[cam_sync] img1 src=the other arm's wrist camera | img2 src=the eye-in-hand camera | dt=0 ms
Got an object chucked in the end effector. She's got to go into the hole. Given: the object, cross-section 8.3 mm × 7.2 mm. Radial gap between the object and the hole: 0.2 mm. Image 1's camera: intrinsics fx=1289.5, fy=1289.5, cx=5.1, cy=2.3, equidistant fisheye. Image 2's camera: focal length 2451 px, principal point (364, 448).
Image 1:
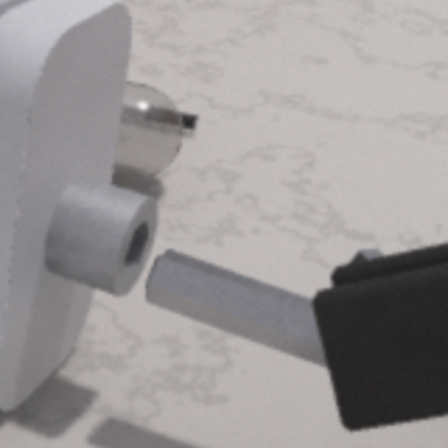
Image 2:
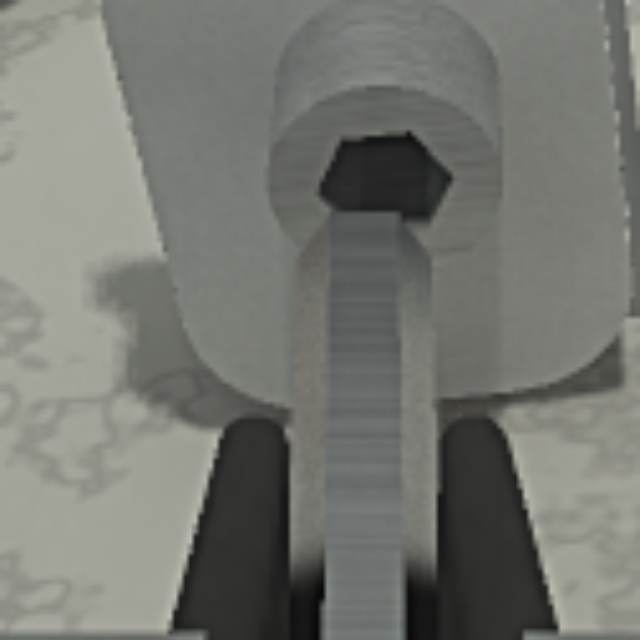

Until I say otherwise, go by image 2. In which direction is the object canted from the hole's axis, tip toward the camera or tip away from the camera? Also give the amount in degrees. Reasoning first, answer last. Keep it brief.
Tip at (364, 252)
30 mm back along its center line: (364, 602)
If it were straight, that would be at (350, 587)
The difference has a component of 15.5 px away from the camera
At about 13.11 px/mm, that's 15.5 / 13.11 = 1.2 mm
Its rear end leans asin(1.2 / 30) = 2° that way, so its tip points toward the camera
Answer: toward, 2°
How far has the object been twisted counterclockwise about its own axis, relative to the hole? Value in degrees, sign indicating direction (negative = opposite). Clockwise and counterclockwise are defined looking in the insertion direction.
-9
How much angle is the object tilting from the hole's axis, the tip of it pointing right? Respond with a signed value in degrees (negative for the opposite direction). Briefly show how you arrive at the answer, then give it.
Tip at (364, 252)
30 mm back along its center line: (364, 602)
If it were straight, that would be at (350, 587)
The difference has a component of 14.3 px right
At about 18.63 px/mm, that's 14.3 / 18.63 = 0.8 mm
Its rear end leans asin(0.8 / 30) = 2° that way, so its tip points left
Answer: -2
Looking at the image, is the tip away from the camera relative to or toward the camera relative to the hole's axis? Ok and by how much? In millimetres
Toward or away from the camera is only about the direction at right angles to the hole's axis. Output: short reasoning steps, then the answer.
Image 2: tip at (364, 252), hole at (384, 185)
Image 1: tip at (154, 274), hole at (136, 247)
Let g be the gap along the axis, d the offset away from image 2's camera, and s the offset to the right in image 2
s ≈ -1.2 mm
In image 2 it looks 4.3 mm out along the axis: 0.58 g + 0.82 d + 0.01 s = 4.3
In image 1 it looks 3.6 mm out along the axis: 0.96 g + 0.09 d + 0.27 s = 3.6
Solving: g = 3.8 mm, d = 2.5 mm
Answer: away, 2.5 mm
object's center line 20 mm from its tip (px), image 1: (286, 321)
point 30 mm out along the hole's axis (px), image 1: (335, 311)
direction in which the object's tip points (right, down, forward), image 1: [-0.87, -0.27, 0.40]
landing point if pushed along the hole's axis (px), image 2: (365, 216)
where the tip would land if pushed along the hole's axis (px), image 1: (130, 265)
